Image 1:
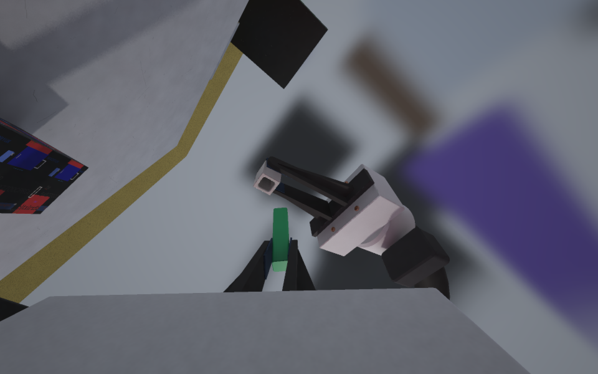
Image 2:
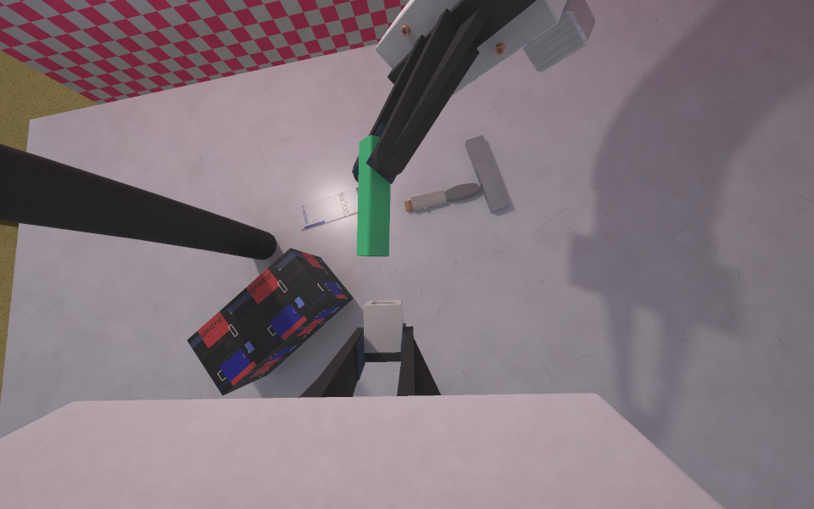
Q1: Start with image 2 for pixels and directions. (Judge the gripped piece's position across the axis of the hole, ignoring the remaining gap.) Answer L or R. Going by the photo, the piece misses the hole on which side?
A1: L

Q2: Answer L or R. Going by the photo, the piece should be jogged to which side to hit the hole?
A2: R

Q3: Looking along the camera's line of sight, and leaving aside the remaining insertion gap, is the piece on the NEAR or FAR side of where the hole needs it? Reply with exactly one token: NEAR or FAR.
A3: NEAR

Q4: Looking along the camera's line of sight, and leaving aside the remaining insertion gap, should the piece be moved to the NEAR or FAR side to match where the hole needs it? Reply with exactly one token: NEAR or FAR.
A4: FAR

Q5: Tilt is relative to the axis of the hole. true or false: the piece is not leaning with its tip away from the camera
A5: false

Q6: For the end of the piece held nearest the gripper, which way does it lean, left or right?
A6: right

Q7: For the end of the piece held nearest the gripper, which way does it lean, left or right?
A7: right
